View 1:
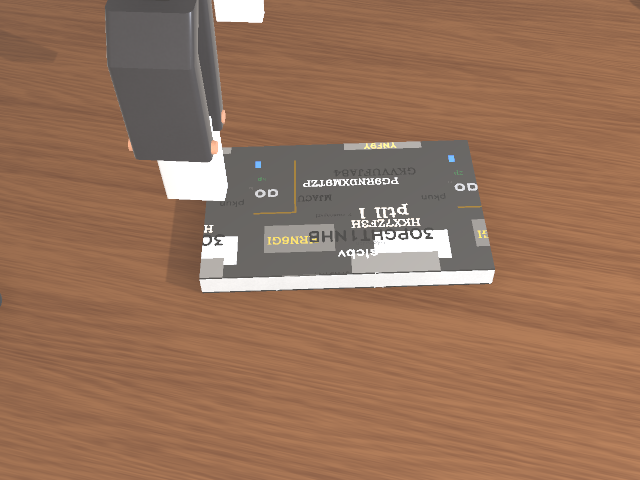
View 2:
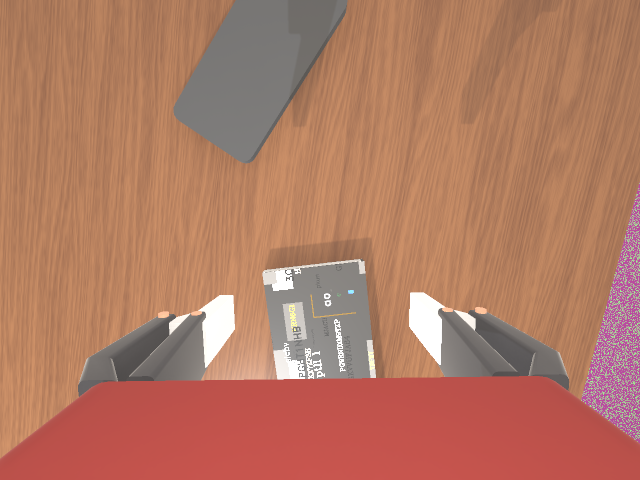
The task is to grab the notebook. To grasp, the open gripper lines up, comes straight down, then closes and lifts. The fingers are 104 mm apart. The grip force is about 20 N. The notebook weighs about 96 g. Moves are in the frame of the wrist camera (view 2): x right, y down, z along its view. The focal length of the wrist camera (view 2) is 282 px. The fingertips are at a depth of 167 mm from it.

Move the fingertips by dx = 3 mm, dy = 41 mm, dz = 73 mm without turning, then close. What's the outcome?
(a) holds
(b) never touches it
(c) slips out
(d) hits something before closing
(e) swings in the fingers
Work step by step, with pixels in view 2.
Open fingertips: (263, 338) and (385, 336)
Their height above the table: 6 mm
Way in: clear.
The fingers overlap it by 5 mm from their tips.
Width at the pads: 84 mm
Once gripped, the pads press on it about 5° from head-on.
Weight: about 96 g
Center of mass: (322, 339), 2 mm horizontally from the middle of where it's gripped
The pads can hold that.
Answer: a
